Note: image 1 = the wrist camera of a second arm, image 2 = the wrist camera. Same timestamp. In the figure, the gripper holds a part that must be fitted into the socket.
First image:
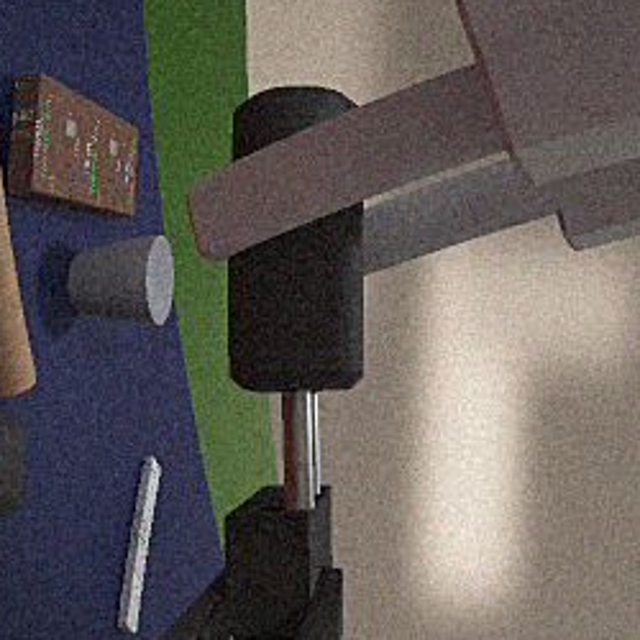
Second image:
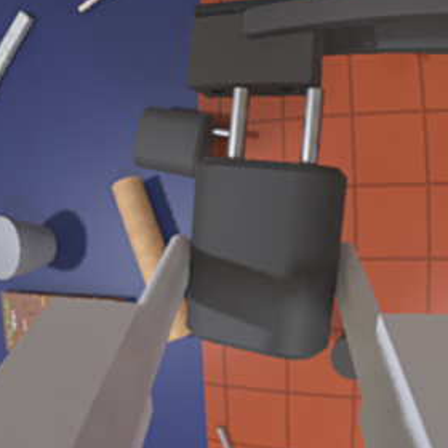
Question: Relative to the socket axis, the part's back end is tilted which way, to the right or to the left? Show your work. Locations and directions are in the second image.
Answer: Tip at (277, 87)
50 mm back along its center line: (259, 291)
If it were straight, that would be at (265, 293)
The difference has a component of 5.9 px to the left
At about 4.09 px/mm, that's 5.9 / 4.09 = 1.4 mm
Its back end leans asin(1.4 / 50) = 2° that way, so its tip points to the right
Answer: left

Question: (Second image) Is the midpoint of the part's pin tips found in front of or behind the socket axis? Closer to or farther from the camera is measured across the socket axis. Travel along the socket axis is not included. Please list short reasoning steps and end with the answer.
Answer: The second image: tip at (277, 87), socket at (254, 90)
The first image: tip at (304, 503), socket at (283, 498)
Let g be the gap along the axis, d the offset away from the second image's camera, and s the offset to the right in the second image
s ≈ 5.9 mm
In the second image it looks -1.1 mm out along the axis: 0.97 g + 0.25 d - 0.01 s = -1.1
In the first image it looks 3.4 mm across the axis (right is positive): -0.88 d - 0.47 s = 3.4
Solving: g = 0.7 mm, d = -7.0 mm
Answer: in front

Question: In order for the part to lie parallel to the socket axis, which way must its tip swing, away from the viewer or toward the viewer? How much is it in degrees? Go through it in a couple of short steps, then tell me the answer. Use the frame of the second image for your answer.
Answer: Tip at (277, 87)
50 mm back along its center line: (259, 291)
If it were straight, that would be at (265, 293)
The difference has a component of 2.0 px away from the viewer
At about 0.75 px/mm, that's 2.0 / 0.75 = 2.7 mm
Its back end leans asin(2.7 / 50) = 3° that way, so its tip points toward the viewer
Answer: away, 3°

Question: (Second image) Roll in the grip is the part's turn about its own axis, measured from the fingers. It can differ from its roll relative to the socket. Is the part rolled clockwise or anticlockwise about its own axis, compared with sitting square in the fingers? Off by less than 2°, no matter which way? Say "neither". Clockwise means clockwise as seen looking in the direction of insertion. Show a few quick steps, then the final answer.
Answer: Across its tip, its midline runs from (234, 87) to (324, 88)
Square in the fingers, that would run from (230, 84) to (325, 92)
So it's rolled about 22° anticlockwise
Answer: anticlockwise

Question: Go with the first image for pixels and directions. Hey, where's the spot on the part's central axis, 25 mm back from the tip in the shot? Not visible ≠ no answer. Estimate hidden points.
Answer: (300, 348)

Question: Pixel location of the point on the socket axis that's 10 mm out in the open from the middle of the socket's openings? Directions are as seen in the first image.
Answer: (283, 441)

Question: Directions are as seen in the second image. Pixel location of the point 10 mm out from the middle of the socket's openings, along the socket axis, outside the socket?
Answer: (251, 128)

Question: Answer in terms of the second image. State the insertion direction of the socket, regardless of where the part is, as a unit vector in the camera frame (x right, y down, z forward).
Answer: [0.06, -1.00, -0.07]

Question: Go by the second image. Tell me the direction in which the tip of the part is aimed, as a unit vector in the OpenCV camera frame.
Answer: [0.09, -0.99, -0.12]

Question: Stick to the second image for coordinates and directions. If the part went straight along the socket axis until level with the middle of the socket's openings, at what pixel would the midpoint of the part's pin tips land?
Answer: (278, 85)

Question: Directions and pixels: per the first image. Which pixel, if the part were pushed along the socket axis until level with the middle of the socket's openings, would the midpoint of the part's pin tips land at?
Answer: (304, 507)
